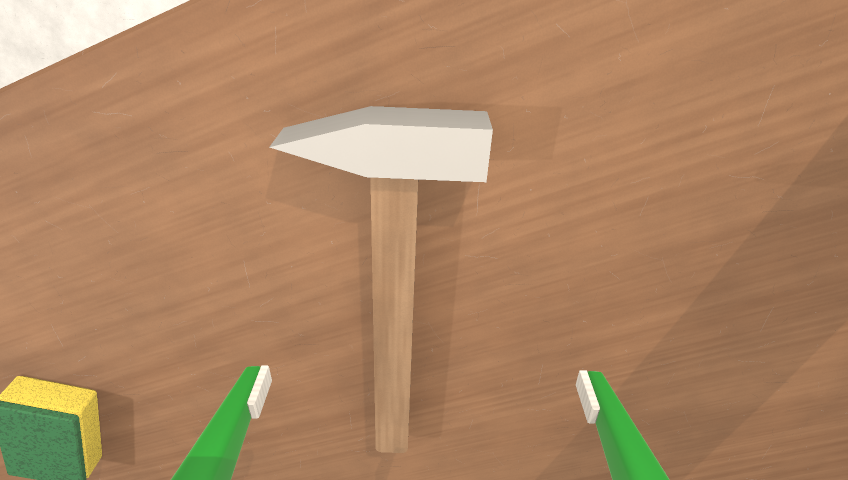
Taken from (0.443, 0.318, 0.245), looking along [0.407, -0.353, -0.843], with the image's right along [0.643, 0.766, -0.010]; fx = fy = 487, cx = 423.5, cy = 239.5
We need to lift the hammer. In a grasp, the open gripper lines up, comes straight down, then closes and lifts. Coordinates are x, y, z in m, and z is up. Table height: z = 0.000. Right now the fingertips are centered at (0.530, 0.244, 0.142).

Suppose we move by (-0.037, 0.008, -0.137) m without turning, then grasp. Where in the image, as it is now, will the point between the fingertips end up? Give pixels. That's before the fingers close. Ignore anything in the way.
(391, 118)

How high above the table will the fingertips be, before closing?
0.005 m

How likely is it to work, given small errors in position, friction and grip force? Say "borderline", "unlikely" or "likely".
unlikely
